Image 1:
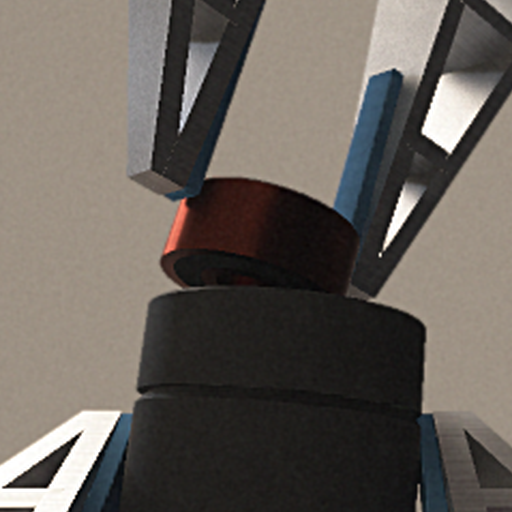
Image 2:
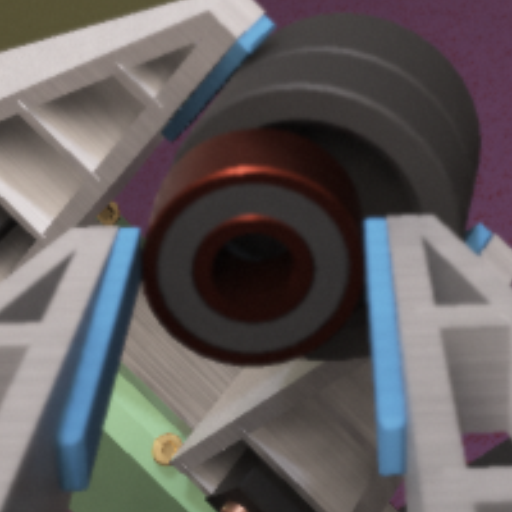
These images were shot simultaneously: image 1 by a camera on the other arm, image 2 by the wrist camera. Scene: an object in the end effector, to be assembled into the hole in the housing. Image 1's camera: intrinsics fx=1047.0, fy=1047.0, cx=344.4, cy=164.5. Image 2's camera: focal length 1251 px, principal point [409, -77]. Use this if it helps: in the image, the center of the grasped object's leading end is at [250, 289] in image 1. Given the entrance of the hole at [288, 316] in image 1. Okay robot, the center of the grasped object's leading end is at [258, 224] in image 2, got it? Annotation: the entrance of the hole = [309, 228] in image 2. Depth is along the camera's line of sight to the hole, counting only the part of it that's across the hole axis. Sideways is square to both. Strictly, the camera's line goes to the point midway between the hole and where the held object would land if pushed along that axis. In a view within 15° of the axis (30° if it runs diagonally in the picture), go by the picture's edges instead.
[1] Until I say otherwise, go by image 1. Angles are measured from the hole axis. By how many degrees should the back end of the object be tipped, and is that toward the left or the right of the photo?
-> 10°, toward the left.

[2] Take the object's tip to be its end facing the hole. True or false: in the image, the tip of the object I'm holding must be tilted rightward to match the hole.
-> True

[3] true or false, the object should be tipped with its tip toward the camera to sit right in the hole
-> false

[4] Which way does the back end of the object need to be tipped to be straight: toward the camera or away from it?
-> The back end needs to be tipped toward the camera.

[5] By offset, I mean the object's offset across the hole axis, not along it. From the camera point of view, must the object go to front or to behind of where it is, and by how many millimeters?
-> To behind, 2 mm

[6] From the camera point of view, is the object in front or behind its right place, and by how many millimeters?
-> In front, 2 mm
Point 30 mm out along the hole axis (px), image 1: [312, 72]
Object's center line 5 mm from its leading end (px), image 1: [263, 248]
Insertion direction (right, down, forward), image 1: [-0.08, 0.94, -0.32]
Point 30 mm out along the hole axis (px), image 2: [225, 411]
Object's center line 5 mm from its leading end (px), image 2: [255, 250]
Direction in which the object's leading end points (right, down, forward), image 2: [-0.07, -0.26, 0.96]
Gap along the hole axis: 2 mm
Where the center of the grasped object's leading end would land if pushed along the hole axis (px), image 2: [263, 214]
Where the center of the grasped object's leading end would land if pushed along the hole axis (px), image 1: [248, 309]

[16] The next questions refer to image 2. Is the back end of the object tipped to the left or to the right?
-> right
